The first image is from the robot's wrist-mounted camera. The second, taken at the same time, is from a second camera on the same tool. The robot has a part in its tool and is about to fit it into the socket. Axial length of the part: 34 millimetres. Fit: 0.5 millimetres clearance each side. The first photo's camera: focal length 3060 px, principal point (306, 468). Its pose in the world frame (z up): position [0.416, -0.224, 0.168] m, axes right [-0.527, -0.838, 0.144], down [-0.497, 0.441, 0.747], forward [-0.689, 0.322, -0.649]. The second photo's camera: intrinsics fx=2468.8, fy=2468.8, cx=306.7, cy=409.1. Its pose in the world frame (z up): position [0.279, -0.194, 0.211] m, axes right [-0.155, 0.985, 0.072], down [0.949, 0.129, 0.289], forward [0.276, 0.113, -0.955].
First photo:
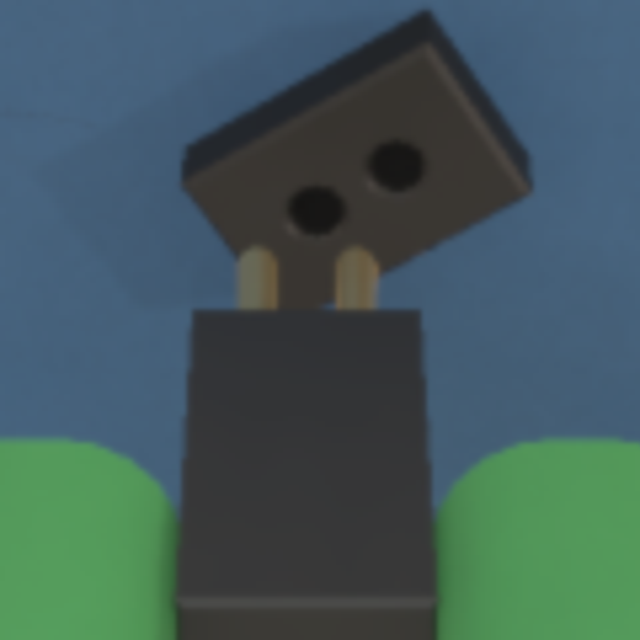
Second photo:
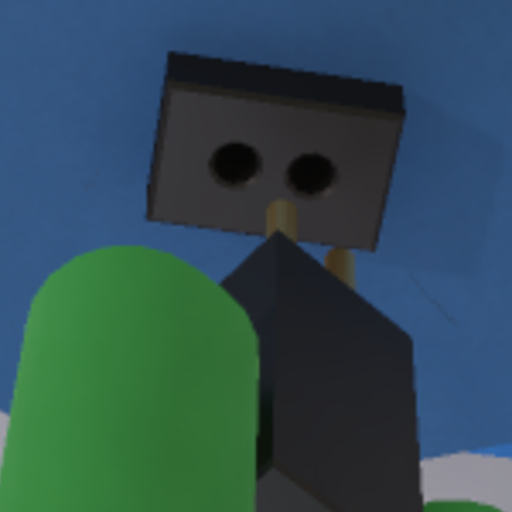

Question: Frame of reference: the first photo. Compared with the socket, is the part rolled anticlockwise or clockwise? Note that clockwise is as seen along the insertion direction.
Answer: Clockwise

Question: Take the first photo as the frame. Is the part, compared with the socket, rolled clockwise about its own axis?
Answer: Yes

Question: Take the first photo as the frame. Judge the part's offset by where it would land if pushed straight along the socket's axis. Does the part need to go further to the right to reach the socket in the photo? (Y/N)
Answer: Y

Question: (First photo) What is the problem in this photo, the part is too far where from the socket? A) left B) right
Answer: A

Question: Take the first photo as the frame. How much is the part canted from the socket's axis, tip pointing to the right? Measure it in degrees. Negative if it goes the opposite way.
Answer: -1.5

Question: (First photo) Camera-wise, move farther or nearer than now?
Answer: Nearer

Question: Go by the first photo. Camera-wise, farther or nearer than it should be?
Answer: Farther

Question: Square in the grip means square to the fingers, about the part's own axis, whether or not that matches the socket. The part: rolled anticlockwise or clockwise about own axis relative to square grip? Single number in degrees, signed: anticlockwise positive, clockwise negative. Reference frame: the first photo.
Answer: 0.0

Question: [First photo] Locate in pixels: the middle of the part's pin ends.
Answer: (306, 264)

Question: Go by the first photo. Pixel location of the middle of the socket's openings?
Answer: (356, 192)

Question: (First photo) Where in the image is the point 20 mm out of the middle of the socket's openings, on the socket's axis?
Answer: (351, 393)

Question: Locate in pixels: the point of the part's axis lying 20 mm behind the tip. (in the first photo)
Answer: (306, 480)

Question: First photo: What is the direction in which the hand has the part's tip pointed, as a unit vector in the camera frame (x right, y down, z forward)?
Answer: [0.00, -0.56, 0.83]

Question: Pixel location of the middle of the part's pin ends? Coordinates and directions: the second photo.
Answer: (311, 236)

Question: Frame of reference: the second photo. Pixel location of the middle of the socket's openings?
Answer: (274, 171)

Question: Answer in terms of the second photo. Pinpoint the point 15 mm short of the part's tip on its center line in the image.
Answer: (311, 363)

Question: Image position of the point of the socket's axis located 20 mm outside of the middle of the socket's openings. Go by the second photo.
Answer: (277, 336)

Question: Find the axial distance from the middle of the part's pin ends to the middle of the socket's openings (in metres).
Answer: 0.0065

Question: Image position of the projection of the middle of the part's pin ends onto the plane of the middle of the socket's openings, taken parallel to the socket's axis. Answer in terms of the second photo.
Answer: (308, 186)

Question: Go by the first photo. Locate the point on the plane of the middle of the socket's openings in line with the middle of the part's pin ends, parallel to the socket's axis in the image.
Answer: (309, 203)
